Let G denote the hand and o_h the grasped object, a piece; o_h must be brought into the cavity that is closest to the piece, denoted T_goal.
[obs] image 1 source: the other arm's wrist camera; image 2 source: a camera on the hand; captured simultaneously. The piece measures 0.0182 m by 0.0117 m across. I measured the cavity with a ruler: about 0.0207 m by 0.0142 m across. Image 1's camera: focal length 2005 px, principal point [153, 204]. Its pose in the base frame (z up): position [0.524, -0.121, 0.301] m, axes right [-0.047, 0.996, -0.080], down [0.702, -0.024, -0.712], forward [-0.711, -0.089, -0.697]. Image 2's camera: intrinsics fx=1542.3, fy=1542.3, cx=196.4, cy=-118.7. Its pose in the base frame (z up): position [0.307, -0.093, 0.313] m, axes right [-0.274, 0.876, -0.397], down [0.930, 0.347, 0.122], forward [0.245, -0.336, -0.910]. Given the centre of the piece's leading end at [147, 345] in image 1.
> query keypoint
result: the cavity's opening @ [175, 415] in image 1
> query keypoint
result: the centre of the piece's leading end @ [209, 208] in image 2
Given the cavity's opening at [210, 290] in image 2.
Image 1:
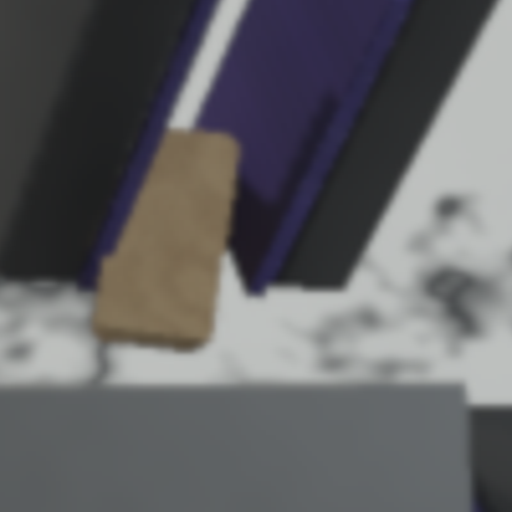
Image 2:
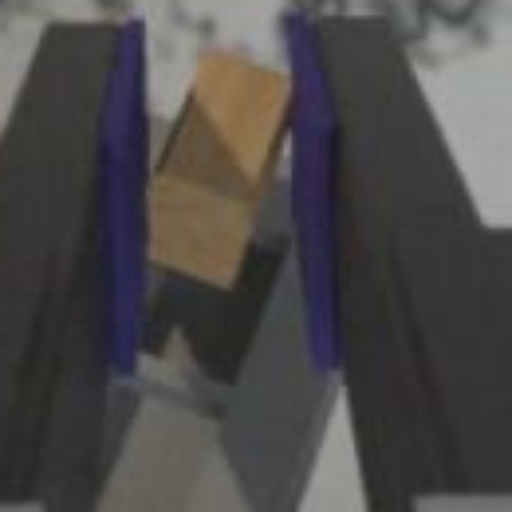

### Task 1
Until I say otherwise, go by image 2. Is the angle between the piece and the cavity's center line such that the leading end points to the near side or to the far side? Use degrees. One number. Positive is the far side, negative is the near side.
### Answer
5

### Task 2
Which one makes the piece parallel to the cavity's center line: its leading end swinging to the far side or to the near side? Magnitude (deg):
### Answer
near side, 5°

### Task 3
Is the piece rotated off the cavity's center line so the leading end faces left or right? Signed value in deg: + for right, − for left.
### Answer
-7

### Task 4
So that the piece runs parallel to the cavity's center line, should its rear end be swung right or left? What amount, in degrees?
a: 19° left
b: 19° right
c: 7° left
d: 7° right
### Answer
c

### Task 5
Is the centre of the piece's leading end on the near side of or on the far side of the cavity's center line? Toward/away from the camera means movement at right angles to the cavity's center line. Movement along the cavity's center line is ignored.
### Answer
far side

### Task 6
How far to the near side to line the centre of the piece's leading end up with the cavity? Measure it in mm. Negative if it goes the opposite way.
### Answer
7

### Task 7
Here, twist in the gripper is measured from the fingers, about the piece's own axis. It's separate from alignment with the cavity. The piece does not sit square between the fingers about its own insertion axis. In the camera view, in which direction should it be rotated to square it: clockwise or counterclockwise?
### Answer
Counterclockwise

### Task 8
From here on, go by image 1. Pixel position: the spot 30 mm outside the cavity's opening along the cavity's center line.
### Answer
[172, 115]

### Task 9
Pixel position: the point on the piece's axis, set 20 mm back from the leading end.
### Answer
[174, 153]

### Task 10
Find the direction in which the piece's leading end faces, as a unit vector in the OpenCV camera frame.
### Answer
[-0.14, 0.99, -0.11]

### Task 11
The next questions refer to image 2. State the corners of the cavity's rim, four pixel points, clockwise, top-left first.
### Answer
[187, 201], [293, 236], [234, 387], [122, 345]

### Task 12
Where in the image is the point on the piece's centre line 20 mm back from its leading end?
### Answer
[228, 132]

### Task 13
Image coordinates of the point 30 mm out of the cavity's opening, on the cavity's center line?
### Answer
[205, 159]

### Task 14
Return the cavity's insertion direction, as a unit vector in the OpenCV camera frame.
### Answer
[0.02, 0.66, 0.75]

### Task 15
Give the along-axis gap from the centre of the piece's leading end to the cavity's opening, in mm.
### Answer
7 mm

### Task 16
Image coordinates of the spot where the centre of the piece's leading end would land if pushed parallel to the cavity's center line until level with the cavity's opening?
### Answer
[210, 238]

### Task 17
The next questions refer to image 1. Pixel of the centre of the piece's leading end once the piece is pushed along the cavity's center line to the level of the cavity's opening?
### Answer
[148, 417]

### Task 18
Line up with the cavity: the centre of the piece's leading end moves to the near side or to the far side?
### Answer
near side
